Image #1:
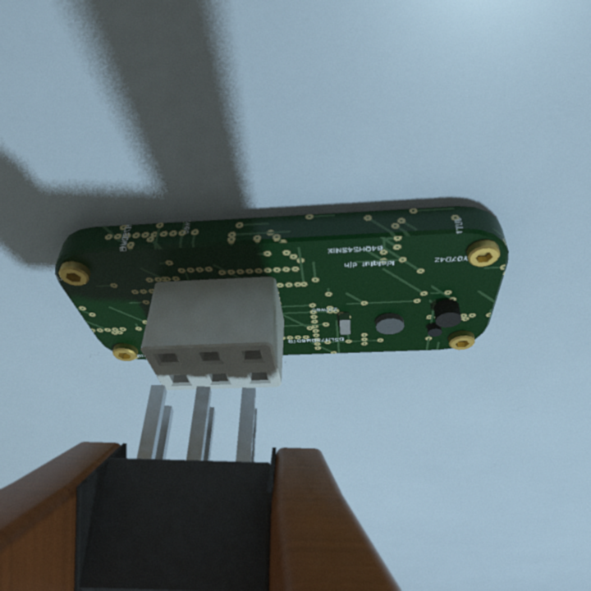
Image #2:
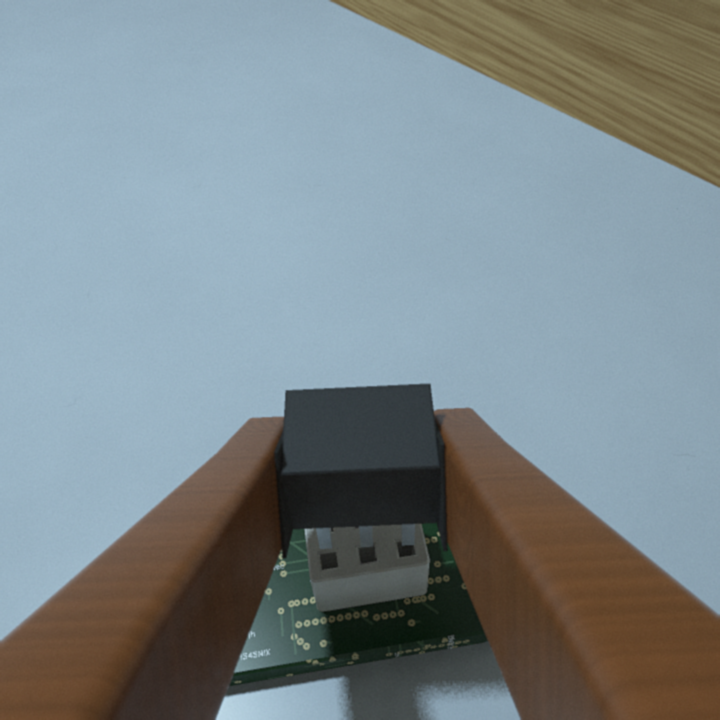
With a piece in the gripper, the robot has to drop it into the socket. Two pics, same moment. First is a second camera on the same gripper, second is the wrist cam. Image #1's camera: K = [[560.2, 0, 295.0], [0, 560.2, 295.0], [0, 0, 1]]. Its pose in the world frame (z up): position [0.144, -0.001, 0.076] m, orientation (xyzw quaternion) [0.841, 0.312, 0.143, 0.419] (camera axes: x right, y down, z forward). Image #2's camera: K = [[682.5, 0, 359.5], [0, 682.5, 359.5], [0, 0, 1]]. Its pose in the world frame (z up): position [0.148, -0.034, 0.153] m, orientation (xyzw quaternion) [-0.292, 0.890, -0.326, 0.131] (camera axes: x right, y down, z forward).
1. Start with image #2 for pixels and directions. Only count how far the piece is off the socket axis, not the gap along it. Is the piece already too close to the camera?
Yes
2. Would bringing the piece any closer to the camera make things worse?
Yes
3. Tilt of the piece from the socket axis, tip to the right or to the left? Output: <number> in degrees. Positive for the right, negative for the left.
0
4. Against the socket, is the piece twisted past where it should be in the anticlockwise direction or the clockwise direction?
clockwise
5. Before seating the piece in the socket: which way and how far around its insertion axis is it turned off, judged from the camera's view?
clockwise 7°
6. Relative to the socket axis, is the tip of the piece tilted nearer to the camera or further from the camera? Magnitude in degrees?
0°
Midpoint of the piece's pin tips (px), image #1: [206, 399]
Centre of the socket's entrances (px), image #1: [213, 369]
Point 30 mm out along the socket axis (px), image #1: [193, 533]
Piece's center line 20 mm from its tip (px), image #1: [192, 512]
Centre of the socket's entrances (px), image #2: [364, 535]
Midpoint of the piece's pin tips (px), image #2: [366, 522]
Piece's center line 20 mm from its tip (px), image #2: [362, 468]
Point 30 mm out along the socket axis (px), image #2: [358, 456]
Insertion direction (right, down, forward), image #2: [0.04, 0.66, 0.75]
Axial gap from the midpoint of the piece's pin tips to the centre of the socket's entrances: 6.8 mm
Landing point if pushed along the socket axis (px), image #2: [367, 538]
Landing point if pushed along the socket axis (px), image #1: [210, 367]
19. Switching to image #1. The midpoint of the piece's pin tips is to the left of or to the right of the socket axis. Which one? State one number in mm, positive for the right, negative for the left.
-0.7
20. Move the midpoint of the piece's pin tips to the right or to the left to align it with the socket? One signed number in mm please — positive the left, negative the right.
-0.7
